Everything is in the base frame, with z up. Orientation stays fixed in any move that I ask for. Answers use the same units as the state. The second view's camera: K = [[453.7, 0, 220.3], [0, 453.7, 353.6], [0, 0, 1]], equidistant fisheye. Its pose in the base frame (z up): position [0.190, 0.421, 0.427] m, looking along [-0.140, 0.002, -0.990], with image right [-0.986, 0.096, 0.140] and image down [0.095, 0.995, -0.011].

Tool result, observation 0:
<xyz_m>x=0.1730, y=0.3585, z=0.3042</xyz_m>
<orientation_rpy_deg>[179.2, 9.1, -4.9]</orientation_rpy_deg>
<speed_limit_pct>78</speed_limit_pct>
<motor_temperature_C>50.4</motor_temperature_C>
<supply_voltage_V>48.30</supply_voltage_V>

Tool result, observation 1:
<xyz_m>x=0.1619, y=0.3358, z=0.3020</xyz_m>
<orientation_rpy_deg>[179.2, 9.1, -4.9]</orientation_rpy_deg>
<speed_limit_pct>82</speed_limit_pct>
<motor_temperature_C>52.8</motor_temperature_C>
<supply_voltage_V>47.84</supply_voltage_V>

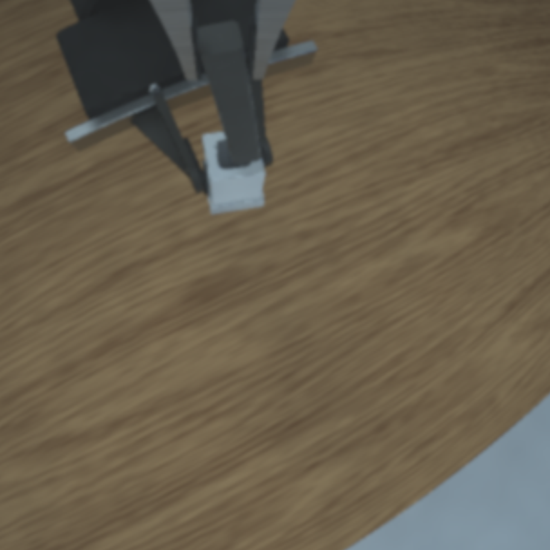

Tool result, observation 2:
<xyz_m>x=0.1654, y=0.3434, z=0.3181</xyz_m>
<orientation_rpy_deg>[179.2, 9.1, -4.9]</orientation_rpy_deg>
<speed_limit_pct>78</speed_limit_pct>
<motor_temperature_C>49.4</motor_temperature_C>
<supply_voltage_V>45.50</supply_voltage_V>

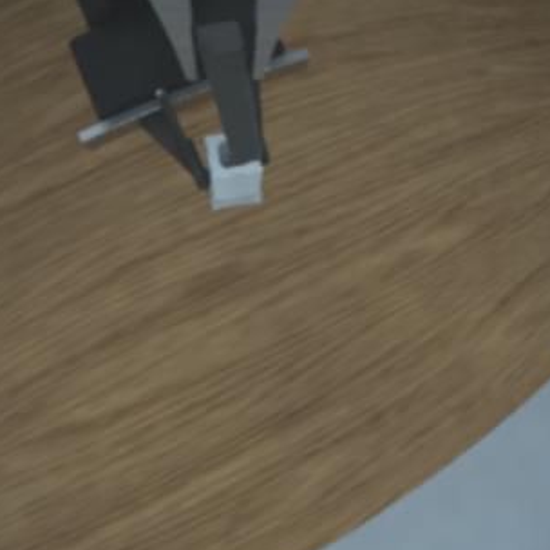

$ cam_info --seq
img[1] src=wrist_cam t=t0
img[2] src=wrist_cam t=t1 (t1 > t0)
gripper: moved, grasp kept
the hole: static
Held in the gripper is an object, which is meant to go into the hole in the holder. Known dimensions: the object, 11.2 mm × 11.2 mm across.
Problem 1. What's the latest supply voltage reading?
45.50 V
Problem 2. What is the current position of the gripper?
x=0.1654, y=0.3434, z=0.3181
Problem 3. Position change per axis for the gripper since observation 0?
x=-0.0076, y=-0.0151, z=0.0139
